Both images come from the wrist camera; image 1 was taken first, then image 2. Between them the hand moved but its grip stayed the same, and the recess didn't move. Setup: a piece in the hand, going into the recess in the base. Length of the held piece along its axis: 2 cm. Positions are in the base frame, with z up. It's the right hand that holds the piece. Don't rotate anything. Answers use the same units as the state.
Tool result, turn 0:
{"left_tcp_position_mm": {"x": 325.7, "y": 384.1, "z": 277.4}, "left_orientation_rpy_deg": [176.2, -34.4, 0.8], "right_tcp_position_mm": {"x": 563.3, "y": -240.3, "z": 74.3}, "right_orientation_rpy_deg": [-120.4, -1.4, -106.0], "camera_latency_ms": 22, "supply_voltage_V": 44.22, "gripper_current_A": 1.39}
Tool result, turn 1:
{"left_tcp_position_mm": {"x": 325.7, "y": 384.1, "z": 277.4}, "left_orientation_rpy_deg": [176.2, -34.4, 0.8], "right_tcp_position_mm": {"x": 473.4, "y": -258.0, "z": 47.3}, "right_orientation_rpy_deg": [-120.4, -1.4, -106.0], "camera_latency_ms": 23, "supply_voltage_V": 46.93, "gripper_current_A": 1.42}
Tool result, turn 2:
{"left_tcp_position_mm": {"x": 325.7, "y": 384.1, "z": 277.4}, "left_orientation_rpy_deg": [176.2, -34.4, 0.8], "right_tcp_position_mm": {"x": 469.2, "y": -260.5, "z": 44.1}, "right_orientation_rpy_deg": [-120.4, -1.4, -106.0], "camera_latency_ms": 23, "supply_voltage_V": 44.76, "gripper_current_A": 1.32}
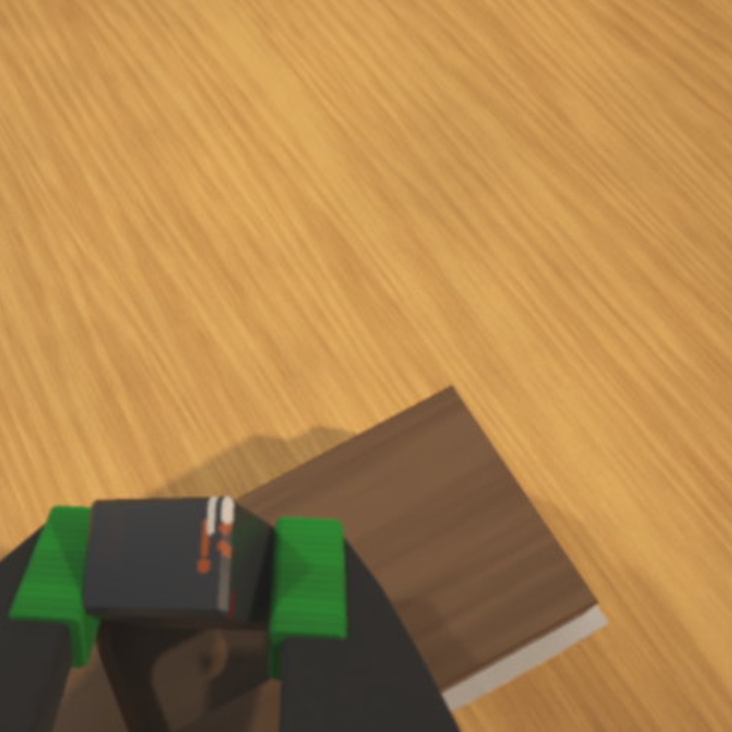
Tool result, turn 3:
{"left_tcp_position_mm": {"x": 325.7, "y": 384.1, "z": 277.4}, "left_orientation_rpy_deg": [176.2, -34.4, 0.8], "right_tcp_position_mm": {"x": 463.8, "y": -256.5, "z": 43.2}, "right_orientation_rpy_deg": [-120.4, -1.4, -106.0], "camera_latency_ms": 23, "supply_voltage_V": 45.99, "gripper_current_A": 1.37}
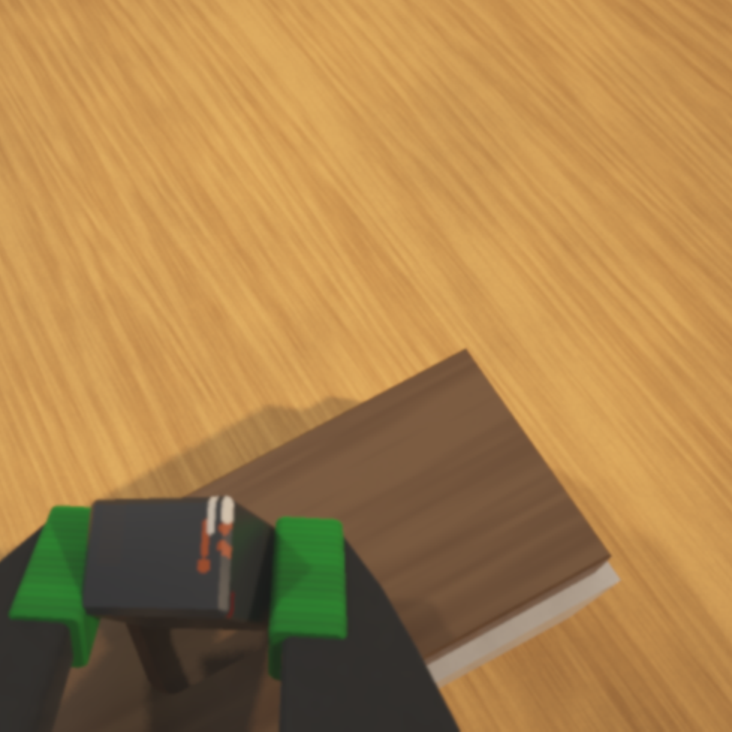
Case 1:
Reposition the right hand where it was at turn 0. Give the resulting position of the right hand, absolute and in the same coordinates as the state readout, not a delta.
{"x": 563.3, "y": -240.3, "z": 74.3}
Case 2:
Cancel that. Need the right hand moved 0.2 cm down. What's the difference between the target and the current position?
{"x": 0.0, "y": 0.0, "z": -2.0}
